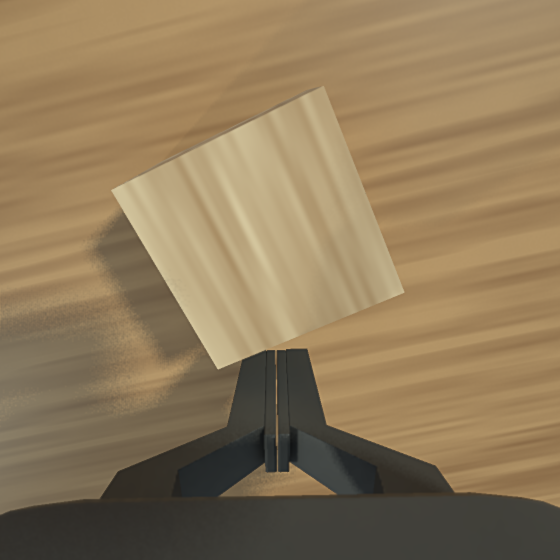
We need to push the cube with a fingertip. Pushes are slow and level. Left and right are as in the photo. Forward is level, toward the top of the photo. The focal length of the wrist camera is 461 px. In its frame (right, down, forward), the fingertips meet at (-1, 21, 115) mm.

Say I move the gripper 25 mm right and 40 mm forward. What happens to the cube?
It slides, and turns counterclockwise by about 25° (seen from above).

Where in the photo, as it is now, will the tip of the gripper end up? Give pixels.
(390, 205)
